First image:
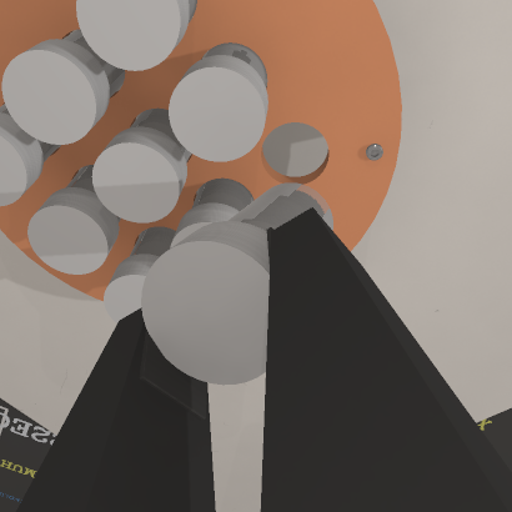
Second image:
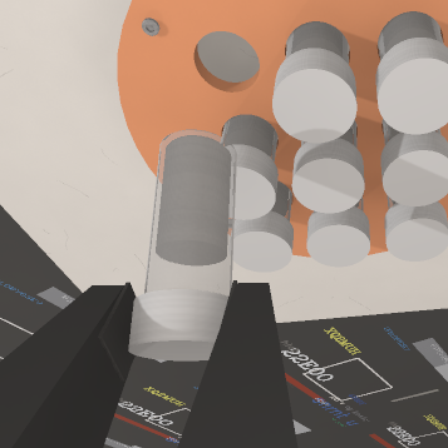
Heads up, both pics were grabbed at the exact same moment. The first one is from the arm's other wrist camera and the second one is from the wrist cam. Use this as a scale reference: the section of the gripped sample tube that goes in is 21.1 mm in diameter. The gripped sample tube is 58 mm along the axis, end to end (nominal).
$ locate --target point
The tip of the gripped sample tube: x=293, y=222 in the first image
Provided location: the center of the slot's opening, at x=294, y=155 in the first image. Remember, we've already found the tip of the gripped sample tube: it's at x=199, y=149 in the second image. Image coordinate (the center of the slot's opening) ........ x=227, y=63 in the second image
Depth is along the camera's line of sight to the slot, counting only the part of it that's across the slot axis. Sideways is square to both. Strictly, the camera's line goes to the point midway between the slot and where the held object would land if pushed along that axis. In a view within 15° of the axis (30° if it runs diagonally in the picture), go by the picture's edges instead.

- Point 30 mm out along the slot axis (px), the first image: x=292, y=197
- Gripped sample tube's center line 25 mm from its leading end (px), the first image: x=267, y=252
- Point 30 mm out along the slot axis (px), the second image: x=213, y=112
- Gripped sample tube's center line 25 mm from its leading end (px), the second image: x=193, y=228
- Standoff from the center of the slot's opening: 46.9 mm
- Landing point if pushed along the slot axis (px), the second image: x=223, y=66
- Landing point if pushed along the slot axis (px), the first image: x=296, y=150
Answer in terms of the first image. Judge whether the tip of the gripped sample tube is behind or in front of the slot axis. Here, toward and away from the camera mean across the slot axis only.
In front
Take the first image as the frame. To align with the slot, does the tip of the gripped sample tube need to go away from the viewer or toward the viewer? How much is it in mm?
1.7 mm away
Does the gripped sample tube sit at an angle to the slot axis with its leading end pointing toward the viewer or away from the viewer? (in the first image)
Away
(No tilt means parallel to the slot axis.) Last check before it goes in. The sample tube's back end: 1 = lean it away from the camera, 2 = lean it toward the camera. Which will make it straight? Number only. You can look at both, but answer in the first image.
1
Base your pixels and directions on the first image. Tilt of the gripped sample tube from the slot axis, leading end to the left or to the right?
Right
